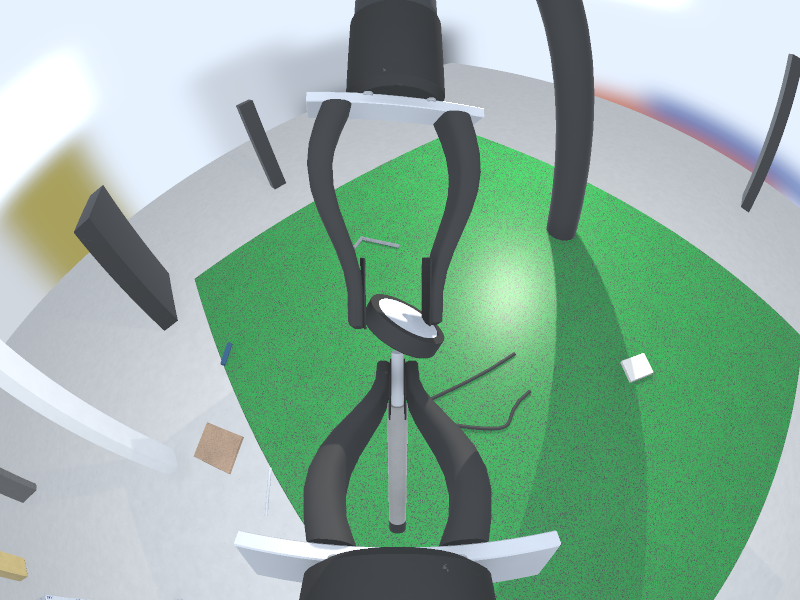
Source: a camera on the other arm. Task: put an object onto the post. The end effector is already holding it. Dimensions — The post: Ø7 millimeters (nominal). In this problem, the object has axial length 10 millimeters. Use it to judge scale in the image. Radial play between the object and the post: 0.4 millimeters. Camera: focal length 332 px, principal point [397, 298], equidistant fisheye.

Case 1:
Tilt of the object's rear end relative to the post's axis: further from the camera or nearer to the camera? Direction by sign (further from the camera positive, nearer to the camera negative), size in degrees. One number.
-12
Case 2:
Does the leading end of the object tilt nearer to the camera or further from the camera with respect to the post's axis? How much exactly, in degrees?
12° further
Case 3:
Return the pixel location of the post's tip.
[397, 352]
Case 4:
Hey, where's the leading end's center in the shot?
[399, 332]
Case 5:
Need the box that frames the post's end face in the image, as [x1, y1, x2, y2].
[391, 350, 403, 353]
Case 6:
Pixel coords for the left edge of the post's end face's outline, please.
[391, 352]
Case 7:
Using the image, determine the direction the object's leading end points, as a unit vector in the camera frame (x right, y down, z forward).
[-0.48, 0.83, 0.29]
